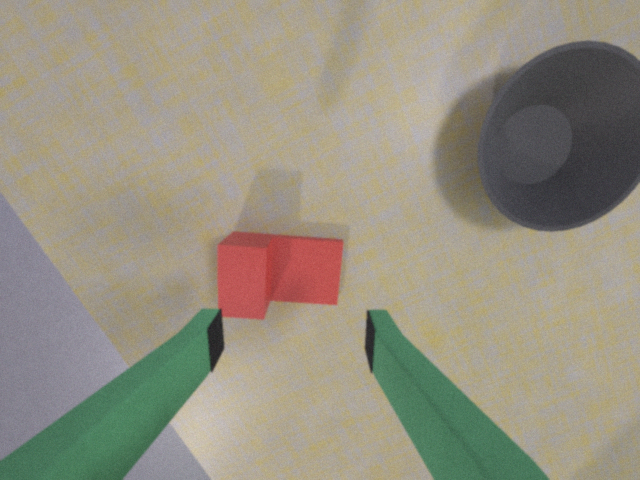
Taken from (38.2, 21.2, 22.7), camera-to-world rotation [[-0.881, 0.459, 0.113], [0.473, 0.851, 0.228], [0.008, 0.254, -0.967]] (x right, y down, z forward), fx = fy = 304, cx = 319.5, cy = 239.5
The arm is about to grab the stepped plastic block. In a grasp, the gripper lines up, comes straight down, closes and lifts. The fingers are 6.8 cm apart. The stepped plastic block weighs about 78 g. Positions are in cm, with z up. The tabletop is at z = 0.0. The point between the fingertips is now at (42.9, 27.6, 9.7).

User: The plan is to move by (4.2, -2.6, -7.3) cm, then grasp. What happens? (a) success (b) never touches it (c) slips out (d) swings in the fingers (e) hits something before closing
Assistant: a
